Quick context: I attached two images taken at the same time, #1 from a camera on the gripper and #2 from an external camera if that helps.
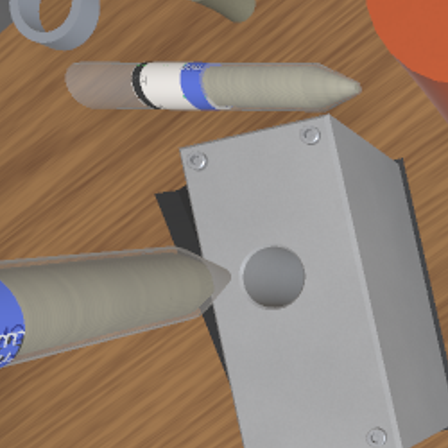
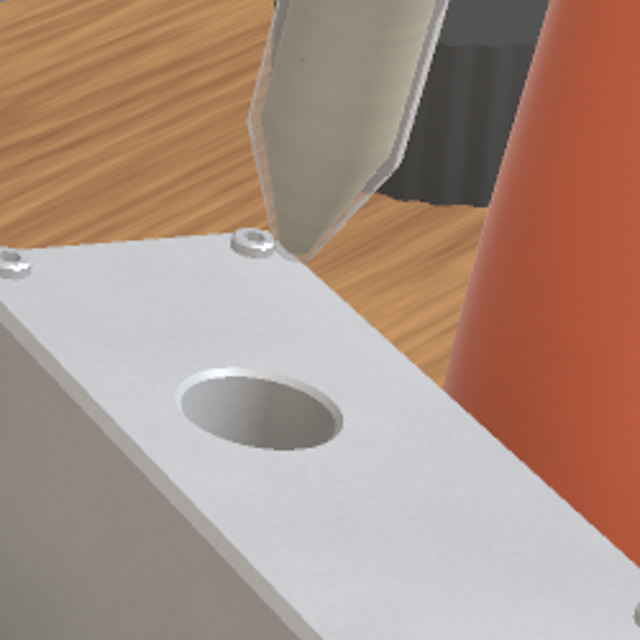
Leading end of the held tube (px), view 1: (222, 276)
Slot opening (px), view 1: (272, 276)
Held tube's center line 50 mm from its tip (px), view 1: (5, 312)
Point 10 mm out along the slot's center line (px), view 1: (248, 273)
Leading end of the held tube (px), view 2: (294, 250)
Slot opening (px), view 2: (259, 408)
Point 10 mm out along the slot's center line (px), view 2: (275, 325)
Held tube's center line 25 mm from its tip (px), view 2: (349, 50)
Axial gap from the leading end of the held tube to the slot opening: 19 mm
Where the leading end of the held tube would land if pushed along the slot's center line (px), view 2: (263, 415)
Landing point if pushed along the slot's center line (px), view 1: (271, 282)
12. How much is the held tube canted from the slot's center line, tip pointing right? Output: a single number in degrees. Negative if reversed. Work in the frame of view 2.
-4
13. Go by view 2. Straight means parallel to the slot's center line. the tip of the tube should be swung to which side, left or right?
right
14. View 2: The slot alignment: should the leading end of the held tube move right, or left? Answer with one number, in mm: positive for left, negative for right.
1
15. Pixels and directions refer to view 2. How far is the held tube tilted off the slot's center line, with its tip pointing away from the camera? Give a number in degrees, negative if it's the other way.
11
